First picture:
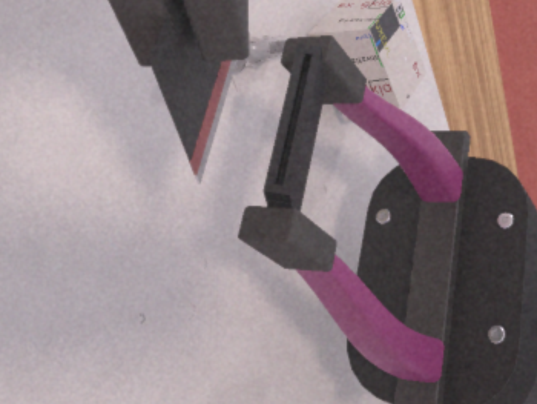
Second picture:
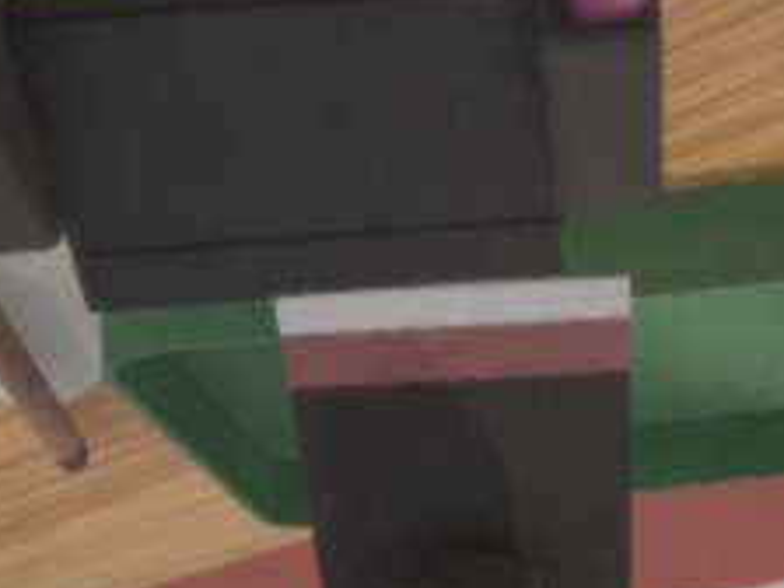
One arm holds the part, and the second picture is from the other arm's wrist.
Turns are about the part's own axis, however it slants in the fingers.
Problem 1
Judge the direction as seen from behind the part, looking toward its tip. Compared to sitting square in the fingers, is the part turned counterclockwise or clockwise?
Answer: Clockwise

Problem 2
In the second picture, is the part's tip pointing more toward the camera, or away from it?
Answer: Toward
